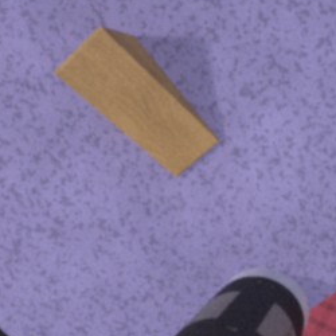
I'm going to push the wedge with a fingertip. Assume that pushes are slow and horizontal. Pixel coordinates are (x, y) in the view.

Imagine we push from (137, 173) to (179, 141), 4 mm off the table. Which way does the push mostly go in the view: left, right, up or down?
right

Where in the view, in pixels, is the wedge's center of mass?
(135, 94)

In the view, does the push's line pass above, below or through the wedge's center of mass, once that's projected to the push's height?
Below it

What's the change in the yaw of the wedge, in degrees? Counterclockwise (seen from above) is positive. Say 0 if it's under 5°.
29
